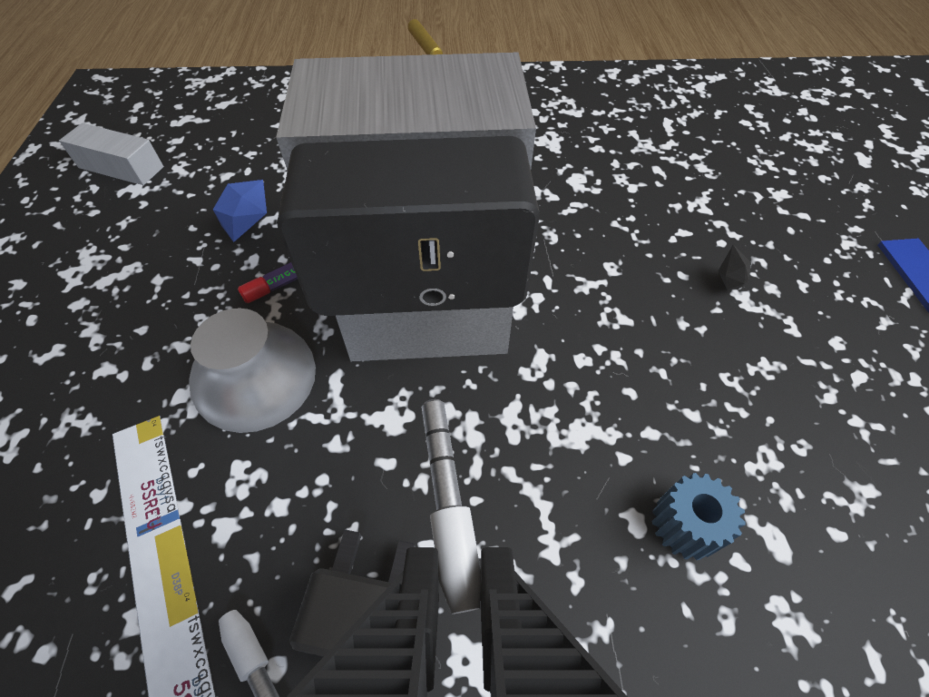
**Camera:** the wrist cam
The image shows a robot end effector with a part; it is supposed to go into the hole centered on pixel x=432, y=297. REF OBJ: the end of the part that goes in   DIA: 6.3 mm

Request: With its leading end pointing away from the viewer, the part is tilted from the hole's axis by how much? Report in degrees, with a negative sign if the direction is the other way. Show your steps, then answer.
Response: If it were straight, the part would be seen about 62° from end-on
It's seen about 66° from end-on
Its back end leans 66 - 62 = 4° away from the viewer, so its leading end points toward the viewer
So: -4
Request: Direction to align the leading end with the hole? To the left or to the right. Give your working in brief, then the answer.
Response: Leading end at (432, 402), hole at (432, 297)
Gap along the axis ≈ 43.6 mm
Pushed straight in, it lands at (428, 282)
Its miss has a component of 3.4 px to the left
Scale that way ≈ 3.05 px/mm
Offset = 3.4 / 3.05 = 1.1 mm
So: Right
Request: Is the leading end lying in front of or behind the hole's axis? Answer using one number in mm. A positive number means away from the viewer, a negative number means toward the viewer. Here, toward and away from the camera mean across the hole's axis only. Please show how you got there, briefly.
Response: Leading end at (432, 402), hole at (432, 297)
Gap along the axis ≈ 43.6 mm
Pushed straight in, it lands at (428, 282)
Its miss has a component of 14.6 px toward the viewer
Scale that way ≈ 1.99 px/mm
Offset = 14.6 / 1.99 = 7.3 mm
So: -7.3
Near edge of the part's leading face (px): (432, 399)
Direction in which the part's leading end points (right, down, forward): [-0.17, -0.86, 0.49]
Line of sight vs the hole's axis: 50°
